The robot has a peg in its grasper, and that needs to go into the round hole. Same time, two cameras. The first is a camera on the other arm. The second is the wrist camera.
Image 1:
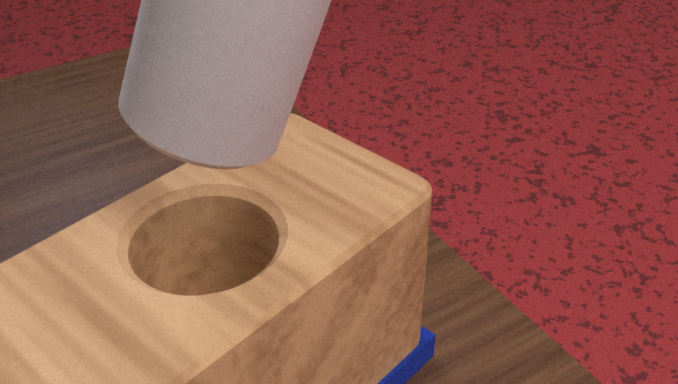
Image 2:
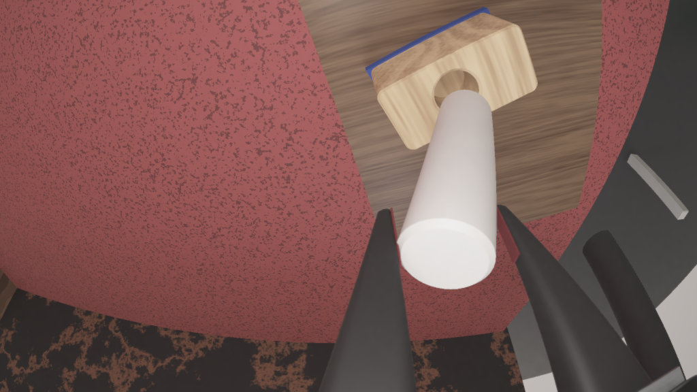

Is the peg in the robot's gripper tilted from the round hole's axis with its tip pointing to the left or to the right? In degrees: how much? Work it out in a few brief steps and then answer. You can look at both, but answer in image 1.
Tip at x=198, y=128
20 mm back along its center line: x=226, y=37
If it were straight, that would be at x=184, y=35
The difference has a component of 40.6 px to the right
At about 5.53 px/mm, that's 40.6 / 5.53 = 7.3 mm
Its rear end leans asin(7.3 / 20) = 21° that way, so its tip points to the left
=> left, 21°
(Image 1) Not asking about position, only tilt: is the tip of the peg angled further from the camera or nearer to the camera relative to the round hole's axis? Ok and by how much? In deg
nearer, 1°
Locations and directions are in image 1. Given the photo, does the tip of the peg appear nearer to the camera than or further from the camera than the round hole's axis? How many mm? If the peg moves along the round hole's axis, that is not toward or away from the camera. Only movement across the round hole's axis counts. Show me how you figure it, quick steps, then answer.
Image 1: tip at x=198, y=128, round hole at x=203, y=234
Image 2: tip at x=465, y=113, round hole at x=457, y=93
Let g be the gap along the axis, d the offset away from image 1's camera, and s the offset to the right in image 1
s ≈ 2.4 mm
In image 1 it looks 20.8 mm out along the axis: 0.77 g + 0.64 d - 0.01 s = 20.8
In image 2 it looks -4.0 mm across the axis (right is positive): -0.74 d - 0.67 s = -4.0
Solving: g = 24.4 mm, d = 3.2 mm
=> further, 3.2 mm
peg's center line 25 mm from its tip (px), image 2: x=464, y=131
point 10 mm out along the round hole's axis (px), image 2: x=462, y=99
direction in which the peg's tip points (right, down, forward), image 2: [0.35, -0.60, 0.72]
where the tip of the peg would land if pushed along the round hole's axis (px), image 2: x=453, y=98
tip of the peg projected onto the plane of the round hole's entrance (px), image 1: x=213, y=223
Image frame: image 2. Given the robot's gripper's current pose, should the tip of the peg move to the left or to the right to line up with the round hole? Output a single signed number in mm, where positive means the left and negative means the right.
-2.5
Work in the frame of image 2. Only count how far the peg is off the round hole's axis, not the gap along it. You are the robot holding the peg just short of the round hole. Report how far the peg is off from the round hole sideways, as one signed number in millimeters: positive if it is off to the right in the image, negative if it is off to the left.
-2.5 mm
